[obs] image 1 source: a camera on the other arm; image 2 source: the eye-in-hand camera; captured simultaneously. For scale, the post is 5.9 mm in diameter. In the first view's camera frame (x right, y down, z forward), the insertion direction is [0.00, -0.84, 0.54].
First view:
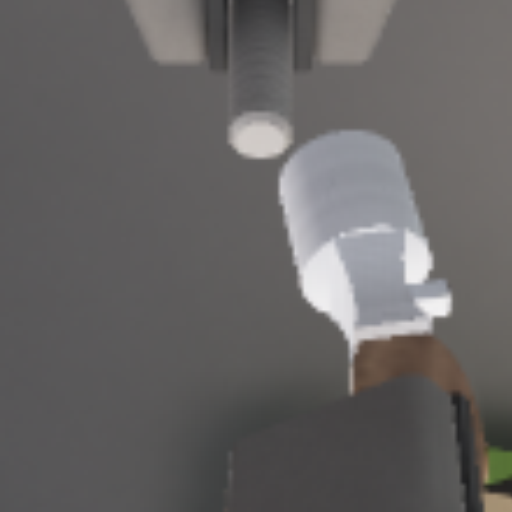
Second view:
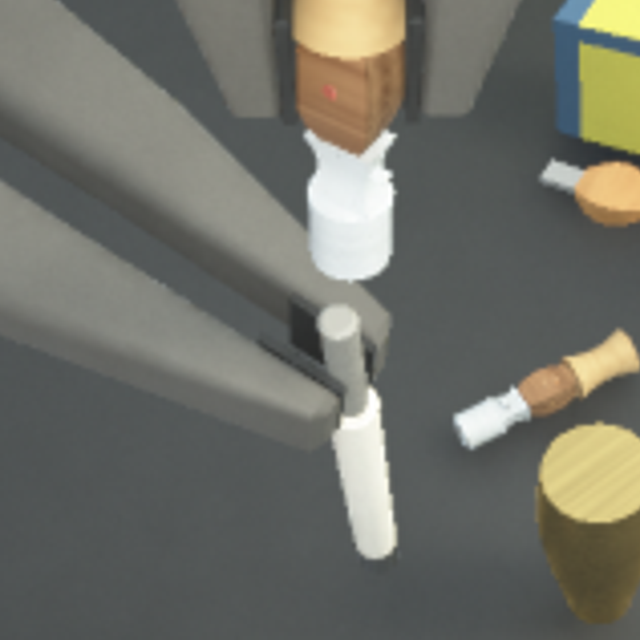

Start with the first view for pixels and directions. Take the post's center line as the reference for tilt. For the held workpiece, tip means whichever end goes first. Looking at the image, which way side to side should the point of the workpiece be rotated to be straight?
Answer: Right
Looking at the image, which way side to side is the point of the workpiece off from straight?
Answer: Left
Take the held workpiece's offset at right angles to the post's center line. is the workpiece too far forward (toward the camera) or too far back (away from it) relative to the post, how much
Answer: too far forward, 1.7 mm
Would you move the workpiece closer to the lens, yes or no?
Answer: No
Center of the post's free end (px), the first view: (260, 140)
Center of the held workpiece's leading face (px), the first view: (339, 175)
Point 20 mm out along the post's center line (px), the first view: (260, 307)
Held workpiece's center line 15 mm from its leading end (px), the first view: (374, 302)
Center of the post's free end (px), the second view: (337, 319)
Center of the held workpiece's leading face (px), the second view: (350, 251)
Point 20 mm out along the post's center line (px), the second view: (323, 238)
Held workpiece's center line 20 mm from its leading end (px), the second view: (349, 143)
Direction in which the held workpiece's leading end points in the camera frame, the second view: [-0.02, 0.53, 0.85]
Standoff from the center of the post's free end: 6.5 mm
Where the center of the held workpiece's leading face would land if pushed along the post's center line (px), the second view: (354, 277)
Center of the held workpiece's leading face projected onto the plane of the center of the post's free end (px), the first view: (337, 124)
